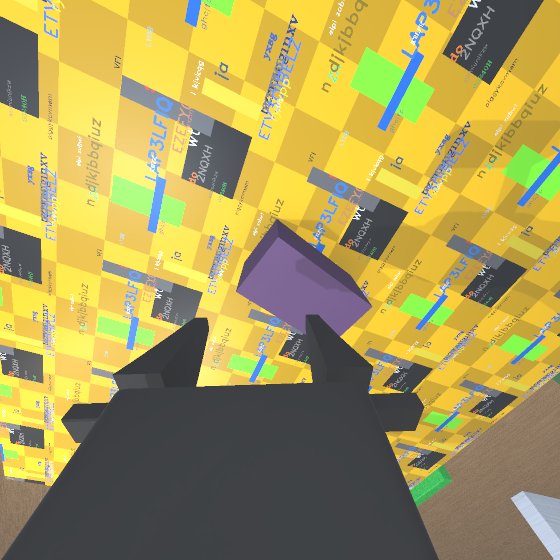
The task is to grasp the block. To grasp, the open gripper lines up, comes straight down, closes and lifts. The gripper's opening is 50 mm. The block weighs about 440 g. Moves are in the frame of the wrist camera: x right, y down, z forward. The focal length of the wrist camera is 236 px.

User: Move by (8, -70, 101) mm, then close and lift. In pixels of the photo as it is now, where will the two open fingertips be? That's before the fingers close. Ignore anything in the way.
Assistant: (248, 228) and (301, 227)

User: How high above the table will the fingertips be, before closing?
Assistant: 34 mm

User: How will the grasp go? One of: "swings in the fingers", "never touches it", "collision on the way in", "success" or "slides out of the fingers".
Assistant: slides out of the fingers
